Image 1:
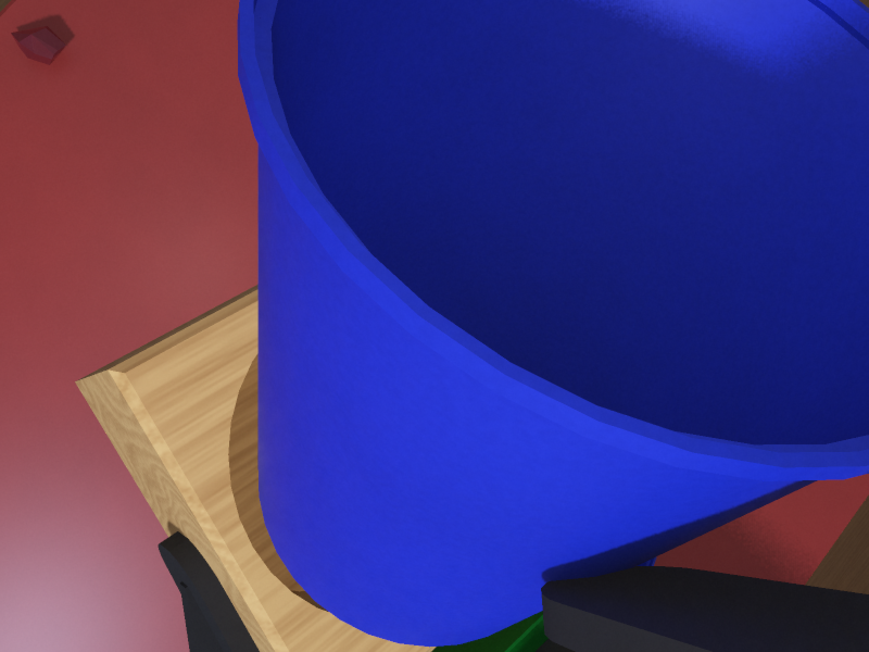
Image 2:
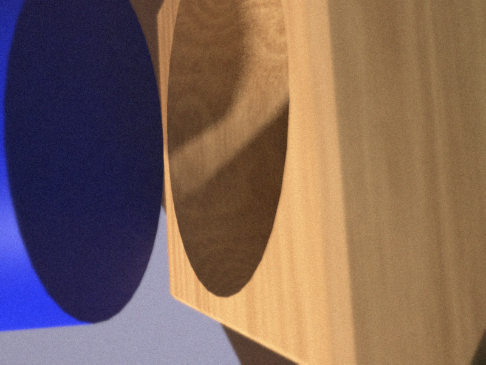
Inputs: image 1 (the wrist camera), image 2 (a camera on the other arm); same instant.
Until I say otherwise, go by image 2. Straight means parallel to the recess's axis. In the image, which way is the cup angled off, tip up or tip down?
Tip up
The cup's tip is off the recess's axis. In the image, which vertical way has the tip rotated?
Up
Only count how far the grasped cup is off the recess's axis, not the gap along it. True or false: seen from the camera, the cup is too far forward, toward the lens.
True
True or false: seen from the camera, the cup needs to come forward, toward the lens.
False
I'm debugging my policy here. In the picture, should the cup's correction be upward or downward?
Upward
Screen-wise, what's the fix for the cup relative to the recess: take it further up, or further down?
Take it further up on the screen.
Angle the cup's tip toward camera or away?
away
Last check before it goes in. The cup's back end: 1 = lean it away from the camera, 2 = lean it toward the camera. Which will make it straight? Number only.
2
